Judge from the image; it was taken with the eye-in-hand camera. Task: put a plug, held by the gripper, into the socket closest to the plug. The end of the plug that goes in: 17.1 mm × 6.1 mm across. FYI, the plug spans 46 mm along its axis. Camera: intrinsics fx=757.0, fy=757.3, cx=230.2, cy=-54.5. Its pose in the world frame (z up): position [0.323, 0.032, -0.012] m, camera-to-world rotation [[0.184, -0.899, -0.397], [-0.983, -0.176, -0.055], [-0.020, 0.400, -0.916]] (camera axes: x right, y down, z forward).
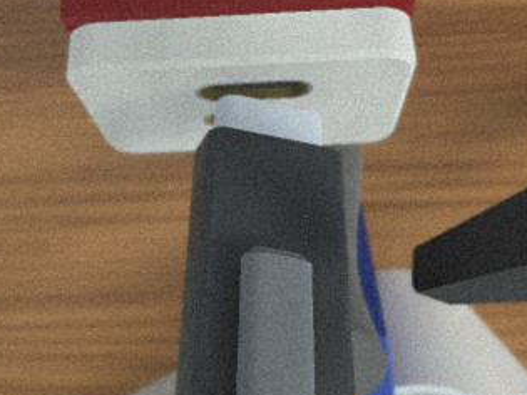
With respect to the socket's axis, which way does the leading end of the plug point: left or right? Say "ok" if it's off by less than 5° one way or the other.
ok
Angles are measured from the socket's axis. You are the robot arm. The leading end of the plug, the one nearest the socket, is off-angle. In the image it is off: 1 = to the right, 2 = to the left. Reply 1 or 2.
1
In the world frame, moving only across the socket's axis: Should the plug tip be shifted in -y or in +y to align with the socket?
+y
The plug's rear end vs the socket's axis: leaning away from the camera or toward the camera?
Toward
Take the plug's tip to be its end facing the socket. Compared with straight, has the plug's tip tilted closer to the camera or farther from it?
Farther from the camera.
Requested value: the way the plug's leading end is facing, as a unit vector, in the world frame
[0.42, 0.05, -0.91]
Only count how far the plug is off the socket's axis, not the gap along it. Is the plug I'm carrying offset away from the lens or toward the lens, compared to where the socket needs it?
It's offset toward the lens.
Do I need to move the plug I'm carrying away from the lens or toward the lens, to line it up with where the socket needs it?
I need to move it away from the lens.
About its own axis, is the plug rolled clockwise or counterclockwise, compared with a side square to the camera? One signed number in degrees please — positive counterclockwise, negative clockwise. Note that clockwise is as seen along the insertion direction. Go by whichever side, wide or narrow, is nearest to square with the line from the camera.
-20
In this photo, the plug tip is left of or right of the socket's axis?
Right
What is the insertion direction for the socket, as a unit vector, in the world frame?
[0.54, 0.14, -0.83]
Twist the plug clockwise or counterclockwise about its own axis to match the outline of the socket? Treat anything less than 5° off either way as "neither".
Counterclockwise
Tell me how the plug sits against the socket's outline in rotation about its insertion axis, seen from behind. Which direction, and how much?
Clockwise, 22 degrees
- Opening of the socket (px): (253, 91)
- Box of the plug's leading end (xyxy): [215, 94, 320, 126]
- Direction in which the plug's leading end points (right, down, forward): [0.04, -0.75, 0.66]
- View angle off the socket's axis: 69°
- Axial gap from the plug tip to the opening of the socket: 3.9 mm
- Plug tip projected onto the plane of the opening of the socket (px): (267, 87)
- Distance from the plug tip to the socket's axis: 2.6 mm
